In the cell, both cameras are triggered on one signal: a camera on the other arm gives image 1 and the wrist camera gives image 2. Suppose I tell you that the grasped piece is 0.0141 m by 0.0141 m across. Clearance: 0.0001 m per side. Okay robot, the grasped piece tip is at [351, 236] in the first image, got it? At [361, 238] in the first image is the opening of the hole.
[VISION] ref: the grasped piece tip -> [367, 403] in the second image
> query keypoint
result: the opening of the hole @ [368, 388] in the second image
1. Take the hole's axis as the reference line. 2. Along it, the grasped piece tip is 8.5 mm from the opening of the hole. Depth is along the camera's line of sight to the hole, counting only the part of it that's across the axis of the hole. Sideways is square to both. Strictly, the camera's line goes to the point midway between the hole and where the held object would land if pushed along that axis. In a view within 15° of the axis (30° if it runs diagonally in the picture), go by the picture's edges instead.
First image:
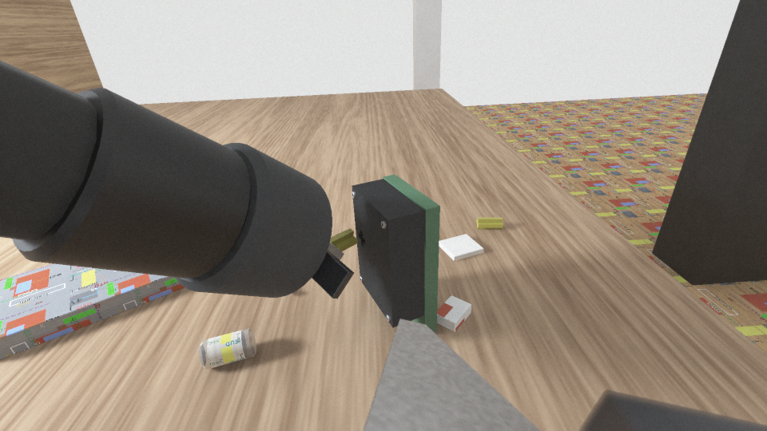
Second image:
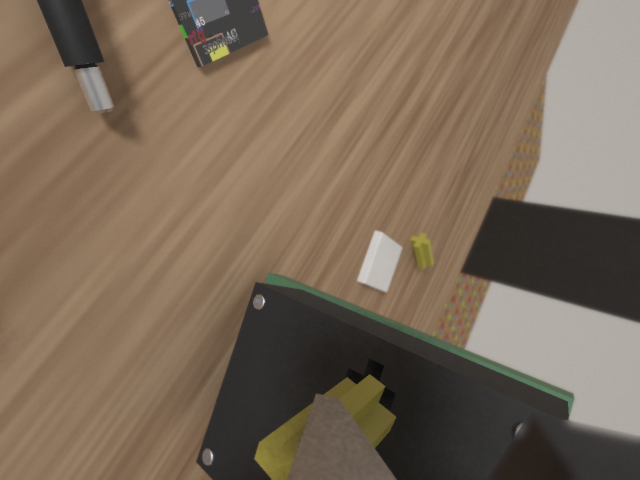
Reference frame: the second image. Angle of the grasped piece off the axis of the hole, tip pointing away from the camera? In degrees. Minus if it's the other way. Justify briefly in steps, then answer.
Tip at [367, 403]
20 mm back along its center line: [313, 452]
If it were straight, that would be at [320, 420]
The difference has a component of 18.2 px away from the camera
At about 4.27 px/mm, that's 18.2 / 4.27 = 4.3 mm
Its back end leans asin(4.3 / 20) = 12° that way, so its tip points towards the camera
So: -12
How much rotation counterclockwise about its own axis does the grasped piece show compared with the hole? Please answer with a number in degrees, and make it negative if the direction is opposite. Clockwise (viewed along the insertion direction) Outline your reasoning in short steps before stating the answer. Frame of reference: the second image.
Across its tip, its midline runs from [344, 383] to [393, 424]
Matched to the hole, that would run from [343, 388] to [394, 418]
So it's rolled about 12° clockwise
So: -12
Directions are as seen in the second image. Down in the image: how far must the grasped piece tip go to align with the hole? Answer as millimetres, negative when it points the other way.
-3.1
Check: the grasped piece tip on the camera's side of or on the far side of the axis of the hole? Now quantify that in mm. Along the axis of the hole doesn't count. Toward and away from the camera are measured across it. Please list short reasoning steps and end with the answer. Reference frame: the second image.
The second image: tip at [367, 403], hole at [368, 388]
The first image: tip at [351, 236], hole at [361, 238]
Let g be the gap along the axis, d the offset away from the second image's camera, and s the offset downward in the second image
s ≈ 3.1 mm
In the second image it looks 1.1 mm out along the axis: 0.46 g + 0.89 d - 0.03 s = 1.1
In the first image it looks 7.4 mm out along the axis: 0.96 g - 0.04 d - 0.29 s = 7.4
Solving: g = 8.5 mm, d = -3.1 mm
So: Camera's side, 3.1 mm
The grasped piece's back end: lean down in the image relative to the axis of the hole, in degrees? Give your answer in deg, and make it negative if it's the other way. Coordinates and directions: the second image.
14
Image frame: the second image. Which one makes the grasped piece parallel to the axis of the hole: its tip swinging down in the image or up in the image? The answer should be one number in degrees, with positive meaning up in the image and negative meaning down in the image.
-14
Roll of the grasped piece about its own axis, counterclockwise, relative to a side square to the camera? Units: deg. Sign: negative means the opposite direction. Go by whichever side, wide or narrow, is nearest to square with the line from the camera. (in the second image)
18
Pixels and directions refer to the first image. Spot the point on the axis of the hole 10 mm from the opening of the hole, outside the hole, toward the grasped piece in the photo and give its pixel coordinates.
[350, 241]
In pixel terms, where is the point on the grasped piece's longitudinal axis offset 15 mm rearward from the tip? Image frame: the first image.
[336, 244]
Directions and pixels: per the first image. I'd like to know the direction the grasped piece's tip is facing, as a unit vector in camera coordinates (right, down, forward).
[0.71, -0.34, 0.62]
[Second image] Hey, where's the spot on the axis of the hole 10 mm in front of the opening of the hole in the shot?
[349, 393]
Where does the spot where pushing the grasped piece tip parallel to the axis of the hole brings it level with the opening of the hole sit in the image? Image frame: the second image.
[382, 397]
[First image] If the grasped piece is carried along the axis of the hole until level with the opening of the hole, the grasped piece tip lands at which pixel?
[361, 233]
